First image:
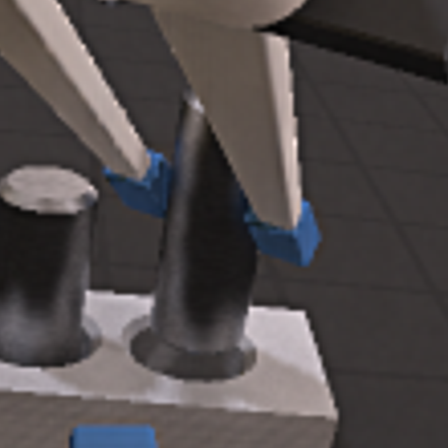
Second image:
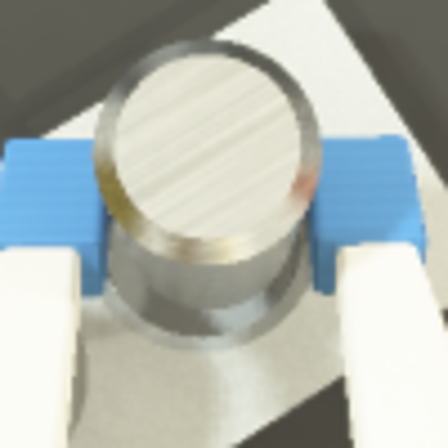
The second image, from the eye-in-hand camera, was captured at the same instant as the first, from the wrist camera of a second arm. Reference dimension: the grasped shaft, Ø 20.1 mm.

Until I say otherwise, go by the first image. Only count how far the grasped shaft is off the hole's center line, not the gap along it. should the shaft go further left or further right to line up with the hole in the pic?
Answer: further left
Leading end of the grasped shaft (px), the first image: (195, 335)
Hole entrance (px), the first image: (189, 345)
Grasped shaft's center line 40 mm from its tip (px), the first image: (224, 162)
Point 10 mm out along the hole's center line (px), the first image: (196, 304)
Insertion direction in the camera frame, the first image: [-0.10, 0.85, 0.51]
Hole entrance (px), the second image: (201, 231)
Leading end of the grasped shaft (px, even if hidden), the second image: (209, 227)
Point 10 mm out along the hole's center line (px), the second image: (201, 219)
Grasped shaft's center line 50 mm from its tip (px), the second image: (207, 155)
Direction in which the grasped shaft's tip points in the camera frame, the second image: [-0.03, 0.24, 0.97]
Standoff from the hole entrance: 2.7 mm
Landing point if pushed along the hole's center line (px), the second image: (209, 230)
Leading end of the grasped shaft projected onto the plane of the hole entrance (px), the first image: (193, 346)
